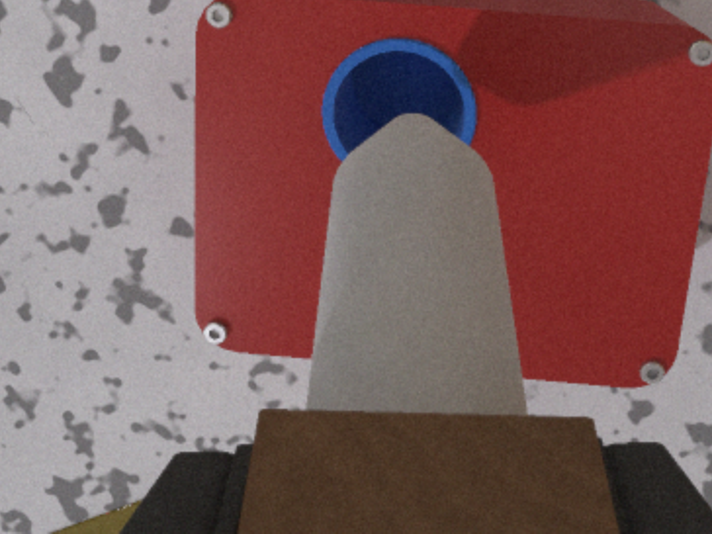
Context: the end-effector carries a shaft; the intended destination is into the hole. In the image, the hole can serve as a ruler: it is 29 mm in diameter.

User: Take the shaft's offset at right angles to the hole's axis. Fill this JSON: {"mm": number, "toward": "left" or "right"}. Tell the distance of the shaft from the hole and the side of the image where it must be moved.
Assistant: {"mm": 3.7, "toward": "left"}

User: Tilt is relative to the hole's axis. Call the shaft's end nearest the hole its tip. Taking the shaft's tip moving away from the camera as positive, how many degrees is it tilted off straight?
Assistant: -17°

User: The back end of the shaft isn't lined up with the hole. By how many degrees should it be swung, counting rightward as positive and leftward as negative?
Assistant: -7°

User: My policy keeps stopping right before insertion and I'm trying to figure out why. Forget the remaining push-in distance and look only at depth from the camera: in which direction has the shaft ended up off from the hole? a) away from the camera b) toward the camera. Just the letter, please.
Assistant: b

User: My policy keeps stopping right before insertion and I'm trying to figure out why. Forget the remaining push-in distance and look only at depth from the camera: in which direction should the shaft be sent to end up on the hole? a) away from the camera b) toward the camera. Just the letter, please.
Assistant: a

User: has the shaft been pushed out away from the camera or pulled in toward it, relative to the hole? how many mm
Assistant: pulled in toward the camera, 2.2 mm
